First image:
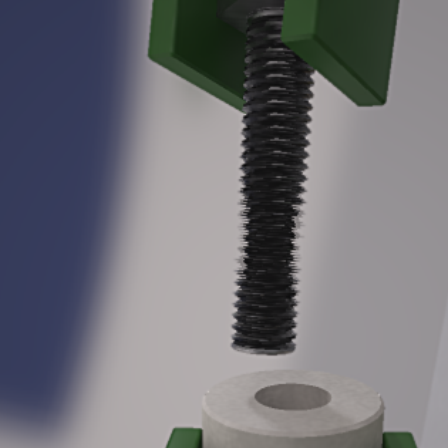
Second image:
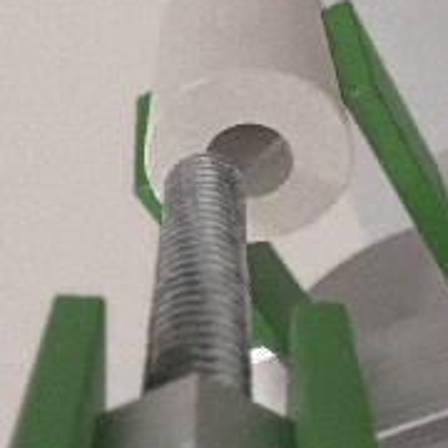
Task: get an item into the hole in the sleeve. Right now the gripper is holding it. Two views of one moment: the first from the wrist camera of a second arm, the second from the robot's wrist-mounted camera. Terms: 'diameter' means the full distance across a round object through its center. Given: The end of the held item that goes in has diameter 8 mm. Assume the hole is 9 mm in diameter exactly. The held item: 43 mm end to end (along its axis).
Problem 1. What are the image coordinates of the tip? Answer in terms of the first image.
(263,349)
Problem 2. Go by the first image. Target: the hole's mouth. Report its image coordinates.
(293,396)
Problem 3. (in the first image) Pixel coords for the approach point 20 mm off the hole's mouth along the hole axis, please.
(296,221)
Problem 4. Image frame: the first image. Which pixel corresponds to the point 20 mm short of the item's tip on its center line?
(273,175)
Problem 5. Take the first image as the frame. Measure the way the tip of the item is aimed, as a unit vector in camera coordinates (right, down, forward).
[-0.07, 0.98, 0.17]
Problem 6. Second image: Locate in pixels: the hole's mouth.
(248,161)
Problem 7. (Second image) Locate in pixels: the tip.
(204,186)
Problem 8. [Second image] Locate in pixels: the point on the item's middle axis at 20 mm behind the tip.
(200,311)
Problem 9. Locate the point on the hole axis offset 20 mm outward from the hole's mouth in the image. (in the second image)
(253,294)
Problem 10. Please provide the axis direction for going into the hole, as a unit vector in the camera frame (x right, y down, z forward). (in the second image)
[0.02, -0.52, 0.85]
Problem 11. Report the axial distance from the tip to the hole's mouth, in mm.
5.0
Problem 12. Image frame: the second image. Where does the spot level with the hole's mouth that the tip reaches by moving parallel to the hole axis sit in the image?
(205,158)
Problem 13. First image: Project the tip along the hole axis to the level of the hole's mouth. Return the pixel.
(263,388)
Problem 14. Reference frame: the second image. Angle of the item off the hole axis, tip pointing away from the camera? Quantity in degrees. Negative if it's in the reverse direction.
6
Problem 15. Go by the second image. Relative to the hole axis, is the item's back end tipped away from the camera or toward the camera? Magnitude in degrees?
6° toward
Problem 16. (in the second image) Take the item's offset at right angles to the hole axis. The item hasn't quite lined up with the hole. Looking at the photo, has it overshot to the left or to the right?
It has overshot to the left.
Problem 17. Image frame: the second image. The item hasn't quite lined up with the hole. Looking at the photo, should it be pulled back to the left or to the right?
It should be pulled back to the right.
